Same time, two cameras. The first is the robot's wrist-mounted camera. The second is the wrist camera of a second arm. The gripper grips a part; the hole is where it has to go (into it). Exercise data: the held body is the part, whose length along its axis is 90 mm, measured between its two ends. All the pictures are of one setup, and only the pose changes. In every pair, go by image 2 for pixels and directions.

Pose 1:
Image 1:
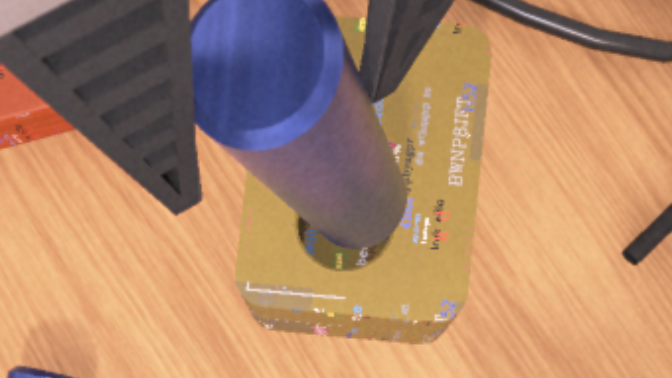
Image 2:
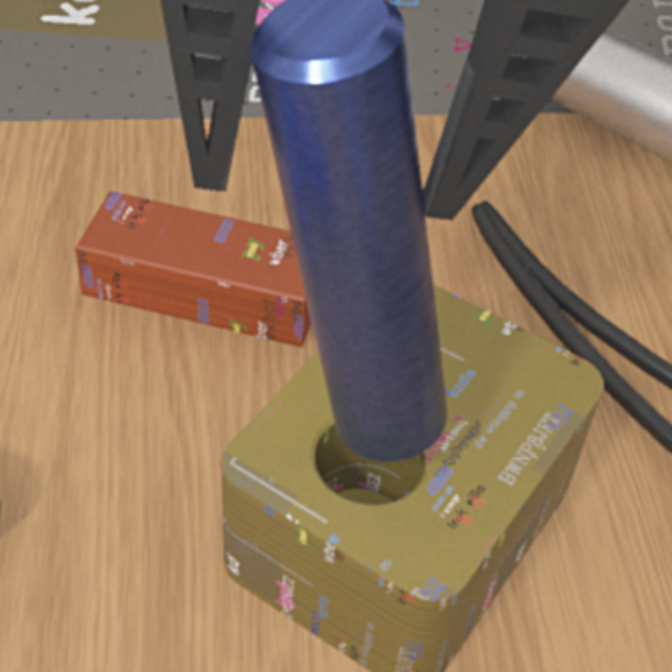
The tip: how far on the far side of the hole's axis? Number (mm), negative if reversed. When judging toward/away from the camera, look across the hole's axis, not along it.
0
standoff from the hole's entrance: 12 mm

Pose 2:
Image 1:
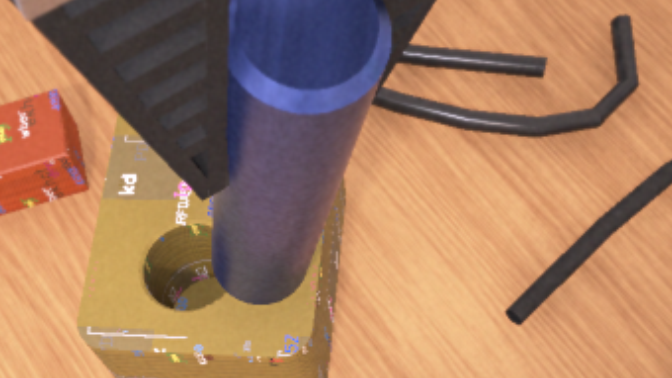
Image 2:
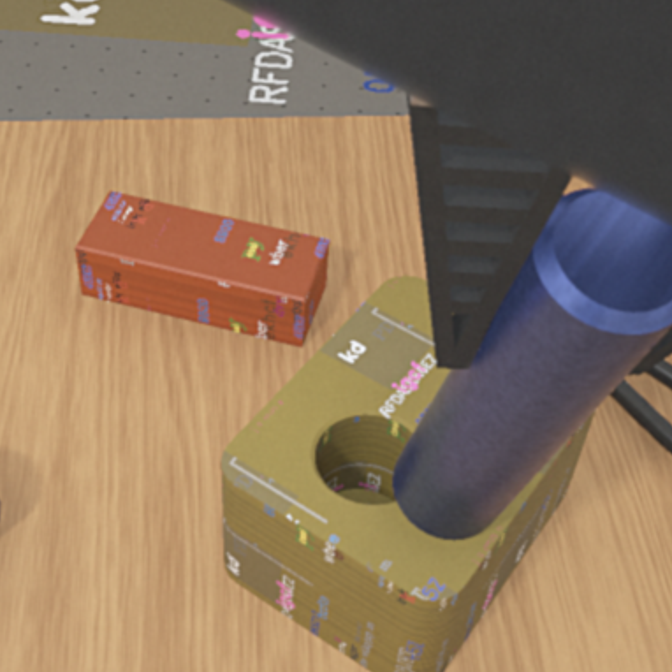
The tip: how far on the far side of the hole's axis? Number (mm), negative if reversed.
-7
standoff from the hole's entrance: 3 mm
